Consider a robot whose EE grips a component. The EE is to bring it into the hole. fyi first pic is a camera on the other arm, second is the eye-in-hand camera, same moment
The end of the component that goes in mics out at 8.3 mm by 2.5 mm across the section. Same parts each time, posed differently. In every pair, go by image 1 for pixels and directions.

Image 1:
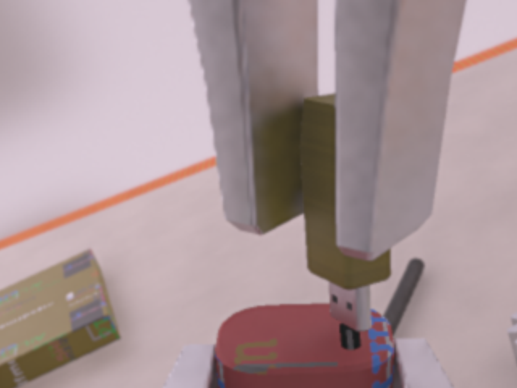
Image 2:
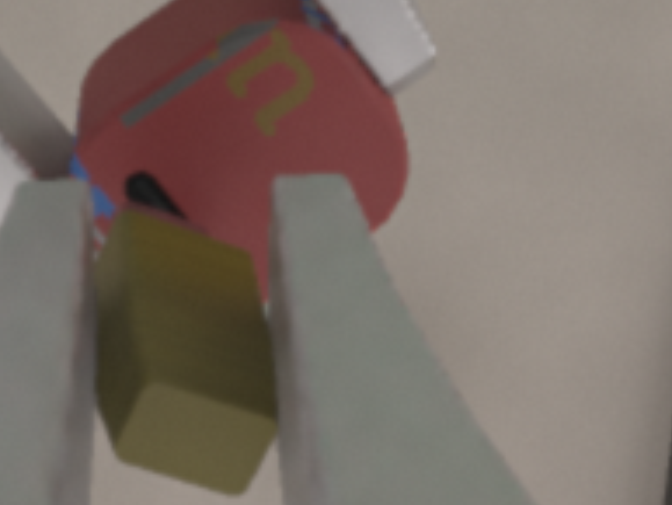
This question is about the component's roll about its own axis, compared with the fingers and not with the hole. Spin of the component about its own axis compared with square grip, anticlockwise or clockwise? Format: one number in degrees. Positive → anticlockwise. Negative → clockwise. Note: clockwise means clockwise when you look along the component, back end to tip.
-24
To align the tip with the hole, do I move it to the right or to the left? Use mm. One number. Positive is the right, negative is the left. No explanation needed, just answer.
0
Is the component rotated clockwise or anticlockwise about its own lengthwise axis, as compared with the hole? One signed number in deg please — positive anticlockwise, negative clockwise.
31
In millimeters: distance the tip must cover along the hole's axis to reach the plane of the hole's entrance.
2 mm

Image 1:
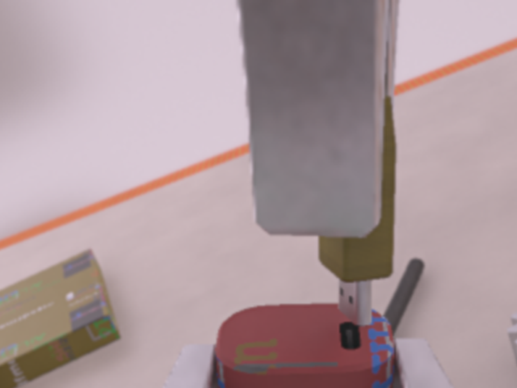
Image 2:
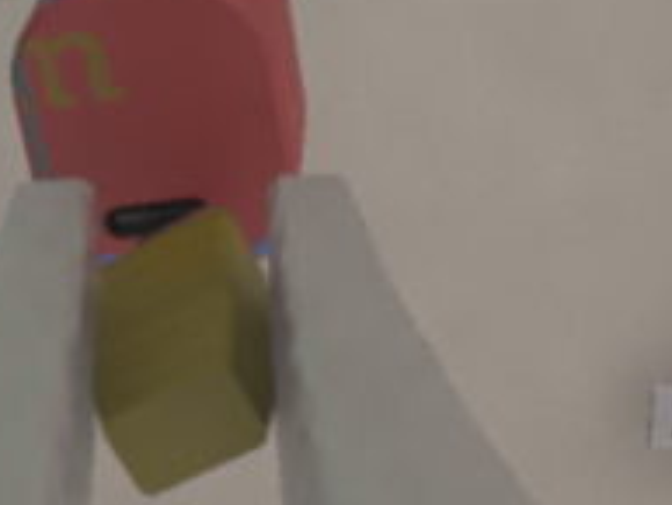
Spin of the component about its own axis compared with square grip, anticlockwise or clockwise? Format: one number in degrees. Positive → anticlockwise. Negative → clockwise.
28
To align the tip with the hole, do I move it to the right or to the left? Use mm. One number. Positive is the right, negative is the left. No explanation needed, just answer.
-1
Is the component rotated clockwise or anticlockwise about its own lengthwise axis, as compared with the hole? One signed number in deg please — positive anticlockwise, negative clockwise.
18
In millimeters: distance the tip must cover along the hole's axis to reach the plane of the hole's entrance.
2 mm

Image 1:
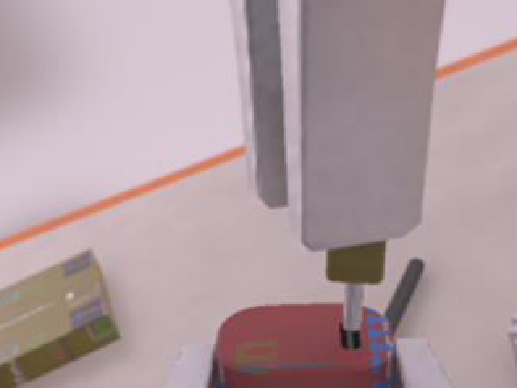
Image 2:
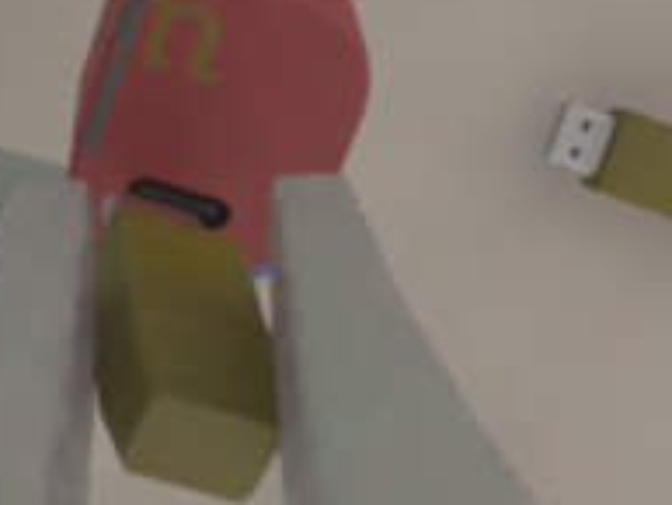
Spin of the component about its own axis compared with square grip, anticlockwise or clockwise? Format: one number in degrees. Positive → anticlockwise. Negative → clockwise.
-25
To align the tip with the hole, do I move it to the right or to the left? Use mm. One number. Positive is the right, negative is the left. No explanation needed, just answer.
0
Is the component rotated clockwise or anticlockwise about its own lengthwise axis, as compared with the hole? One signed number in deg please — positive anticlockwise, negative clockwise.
-5
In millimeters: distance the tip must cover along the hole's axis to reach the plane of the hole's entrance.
3 mm

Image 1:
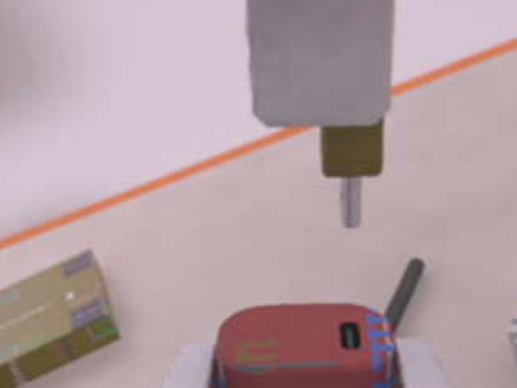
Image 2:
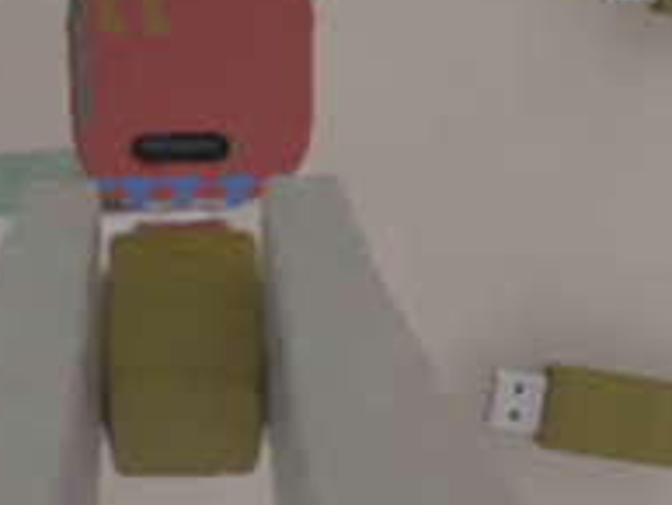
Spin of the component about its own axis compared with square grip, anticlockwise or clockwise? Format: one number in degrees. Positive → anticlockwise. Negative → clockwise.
0
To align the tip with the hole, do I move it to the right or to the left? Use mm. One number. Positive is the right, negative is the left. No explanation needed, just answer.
0
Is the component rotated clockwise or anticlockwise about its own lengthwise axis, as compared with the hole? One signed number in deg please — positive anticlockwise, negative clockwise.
0
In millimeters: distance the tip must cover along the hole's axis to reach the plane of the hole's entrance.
17 mm
